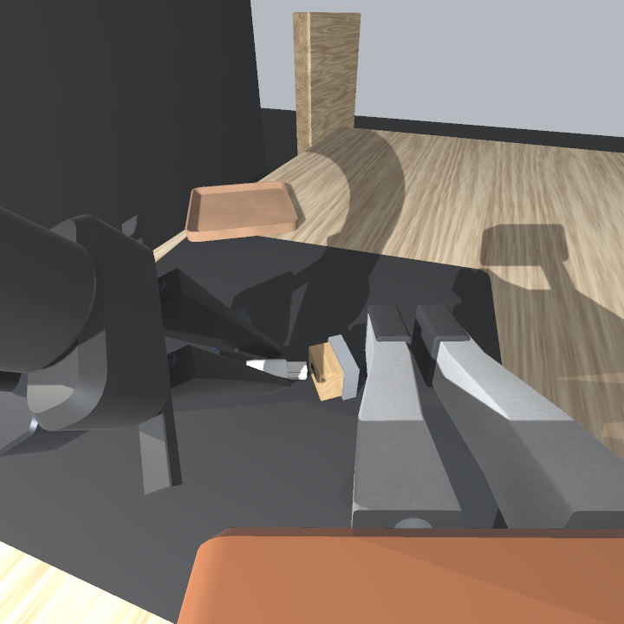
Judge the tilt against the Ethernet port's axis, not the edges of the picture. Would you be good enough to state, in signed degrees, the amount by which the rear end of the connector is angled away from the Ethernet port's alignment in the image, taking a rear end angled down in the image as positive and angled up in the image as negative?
-12°

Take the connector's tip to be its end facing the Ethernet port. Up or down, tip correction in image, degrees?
Up 12°

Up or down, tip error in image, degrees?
Down 12°

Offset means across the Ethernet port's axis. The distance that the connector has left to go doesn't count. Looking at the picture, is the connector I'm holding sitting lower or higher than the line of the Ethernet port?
higher

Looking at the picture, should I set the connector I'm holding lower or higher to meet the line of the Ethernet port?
lower
